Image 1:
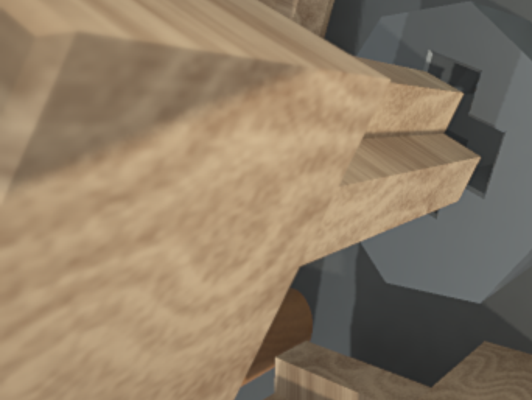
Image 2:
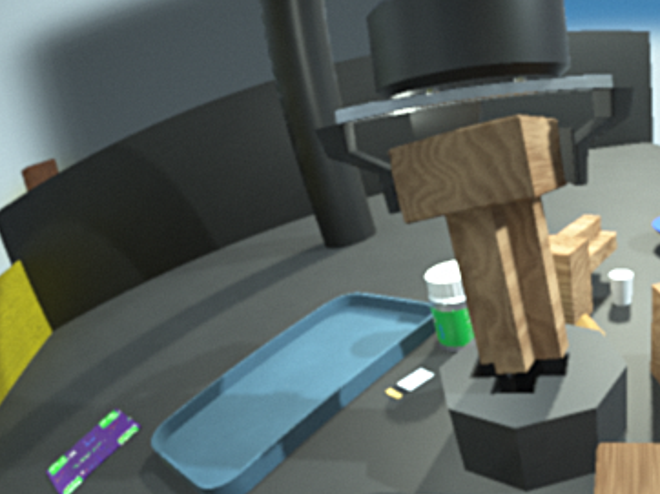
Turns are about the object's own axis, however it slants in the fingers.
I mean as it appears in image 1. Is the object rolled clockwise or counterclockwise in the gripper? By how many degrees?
26° clockwise

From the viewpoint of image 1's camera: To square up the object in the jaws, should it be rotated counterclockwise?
yes

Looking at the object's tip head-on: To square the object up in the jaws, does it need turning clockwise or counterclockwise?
clockwise

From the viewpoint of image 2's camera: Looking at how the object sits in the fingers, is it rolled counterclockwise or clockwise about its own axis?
clockwise

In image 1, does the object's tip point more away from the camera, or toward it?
away
